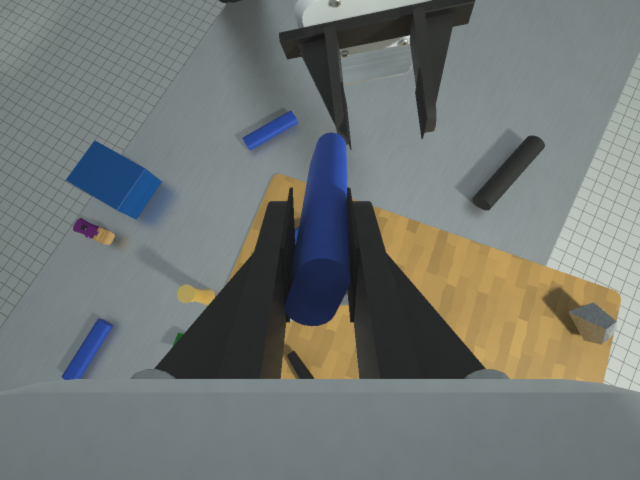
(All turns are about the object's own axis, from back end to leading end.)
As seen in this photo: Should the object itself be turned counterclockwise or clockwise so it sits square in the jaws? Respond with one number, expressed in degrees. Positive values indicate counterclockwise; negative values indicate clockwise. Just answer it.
18
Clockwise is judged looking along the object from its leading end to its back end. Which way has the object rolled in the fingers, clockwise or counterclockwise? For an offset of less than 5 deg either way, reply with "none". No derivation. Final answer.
Counterclockwise
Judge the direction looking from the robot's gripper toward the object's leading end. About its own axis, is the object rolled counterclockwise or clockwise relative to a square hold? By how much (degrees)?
18 deg clockwise
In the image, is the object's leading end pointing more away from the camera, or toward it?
Away
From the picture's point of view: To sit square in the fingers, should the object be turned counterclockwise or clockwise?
Counterclockwise
